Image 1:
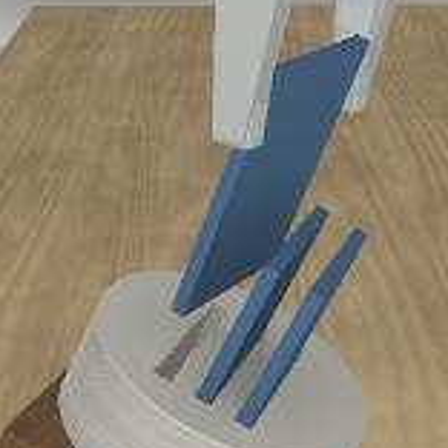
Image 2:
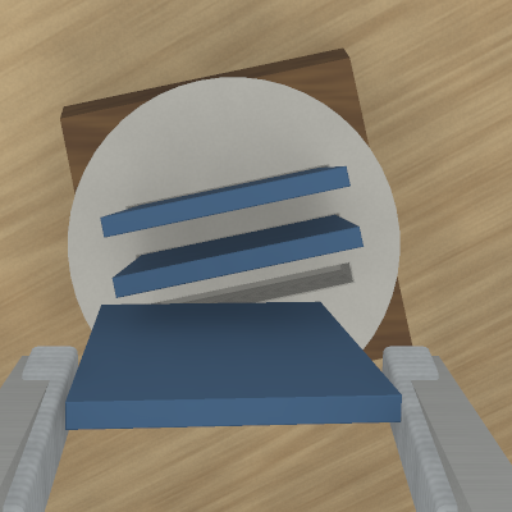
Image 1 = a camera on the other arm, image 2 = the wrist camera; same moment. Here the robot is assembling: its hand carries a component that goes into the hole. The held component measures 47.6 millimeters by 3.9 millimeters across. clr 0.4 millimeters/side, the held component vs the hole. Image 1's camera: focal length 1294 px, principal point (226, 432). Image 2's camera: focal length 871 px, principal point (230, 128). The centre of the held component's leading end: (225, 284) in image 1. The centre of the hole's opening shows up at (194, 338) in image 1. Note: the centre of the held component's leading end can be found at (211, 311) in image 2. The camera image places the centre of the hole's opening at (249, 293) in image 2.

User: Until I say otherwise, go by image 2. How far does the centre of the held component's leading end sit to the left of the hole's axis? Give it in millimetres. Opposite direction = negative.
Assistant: 8.3
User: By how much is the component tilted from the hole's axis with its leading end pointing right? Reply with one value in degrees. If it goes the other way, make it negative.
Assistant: -5
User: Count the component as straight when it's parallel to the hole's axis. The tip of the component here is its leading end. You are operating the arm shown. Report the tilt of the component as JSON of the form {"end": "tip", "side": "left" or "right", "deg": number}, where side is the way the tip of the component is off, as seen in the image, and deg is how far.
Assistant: {"end": "tip", "side": "left", "deg": 5}
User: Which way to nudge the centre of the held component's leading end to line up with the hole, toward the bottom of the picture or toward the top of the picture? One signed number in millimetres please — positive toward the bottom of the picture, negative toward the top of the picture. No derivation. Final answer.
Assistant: -2.0
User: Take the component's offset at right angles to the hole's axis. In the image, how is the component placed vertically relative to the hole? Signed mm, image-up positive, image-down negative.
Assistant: -2.0 mm
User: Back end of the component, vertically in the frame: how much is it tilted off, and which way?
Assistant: 3°, down
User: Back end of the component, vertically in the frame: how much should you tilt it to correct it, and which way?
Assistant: 3°, up
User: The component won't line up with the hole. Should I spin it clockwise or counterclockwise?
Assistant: Spin it 12° counterclockwise.
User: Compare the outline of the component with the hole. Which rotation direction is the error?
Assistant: Clockwise
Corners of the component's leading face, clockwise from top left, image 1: (170, 309), (264, 254), (275, 261), (182, 318)
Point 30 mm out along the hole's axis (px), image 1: (242, 246)
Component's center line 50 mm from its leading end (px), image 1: (293, 118)
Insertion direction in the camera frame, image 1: [-0.41, 0.73, 0.54]
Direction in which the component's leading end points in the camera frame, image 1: [-0.32, 0.73, 0.60]
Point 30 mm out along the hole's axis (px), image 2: (250, 314)
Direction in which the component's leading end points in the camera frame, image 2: [-0.07, 0.00, 1.00]
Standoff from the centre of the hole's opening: 14.1 mm
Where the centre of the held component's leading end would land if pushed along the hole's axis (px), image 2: (214, 302)
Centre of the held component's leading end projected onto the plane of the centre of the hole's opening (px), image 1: (204, 326)
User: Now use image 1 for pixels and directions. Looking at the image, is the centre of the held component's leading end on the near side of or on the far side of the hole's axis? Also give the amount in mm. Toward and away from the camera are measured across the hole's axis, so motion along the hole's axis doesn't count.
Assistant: Far side, 8.5 mm
